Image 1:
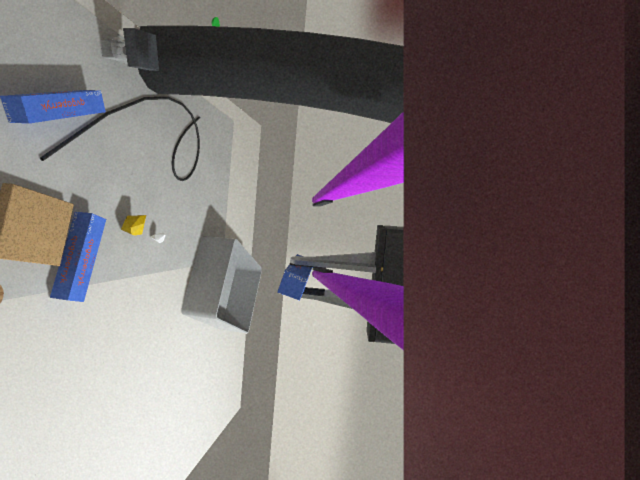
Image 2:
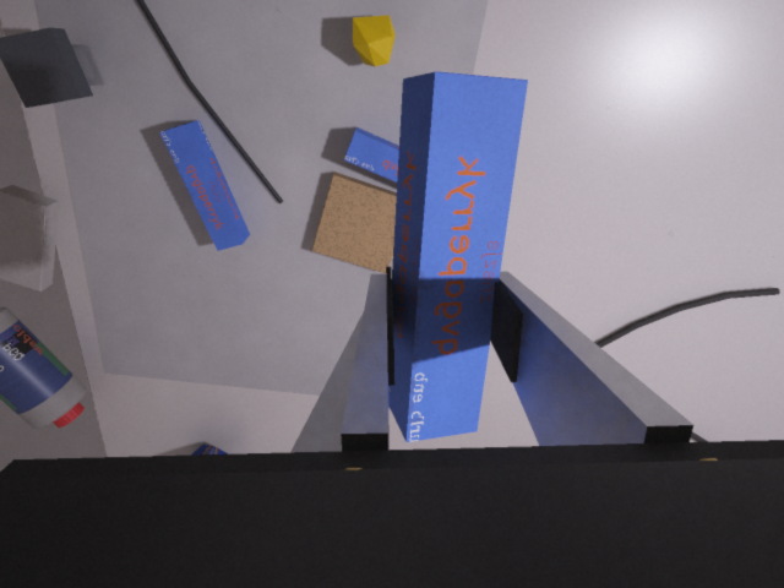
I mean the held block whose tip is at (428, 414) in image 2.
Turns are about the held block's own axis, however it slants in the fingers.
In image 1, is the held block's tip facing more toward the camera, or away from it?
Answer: Toward
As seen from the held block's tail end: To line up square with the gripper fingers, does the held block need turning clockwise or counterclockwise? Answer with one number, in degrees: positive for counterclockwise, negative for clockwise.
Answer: -15
